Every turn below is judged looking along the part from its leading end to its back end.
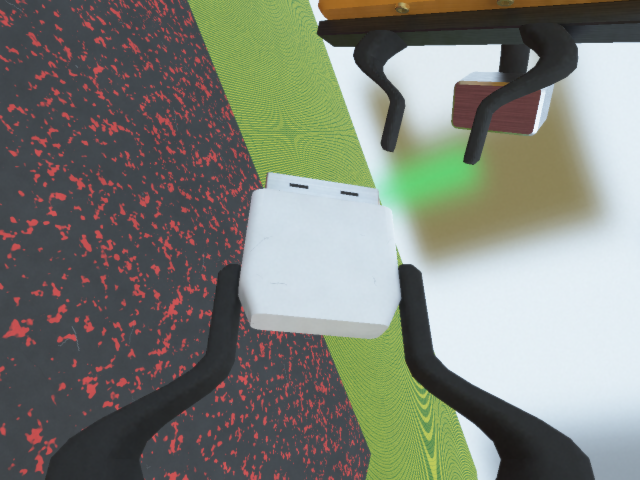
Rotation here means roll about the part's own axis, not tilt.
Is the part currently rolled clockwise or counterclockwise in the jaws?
Counterclockwise
